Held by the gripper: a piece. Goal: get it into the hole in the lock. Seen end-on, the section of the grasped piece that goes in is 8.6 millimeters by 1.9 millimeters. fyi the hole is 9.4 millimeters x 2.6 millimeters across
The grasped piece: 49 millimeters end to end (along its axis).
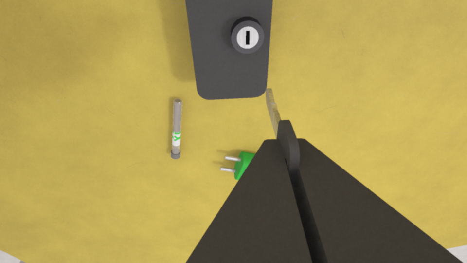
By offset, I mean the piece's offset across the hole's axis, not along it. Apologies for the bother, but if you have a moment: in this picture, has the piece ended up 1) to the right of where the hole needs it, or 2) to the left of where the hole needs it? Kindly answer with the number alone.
1
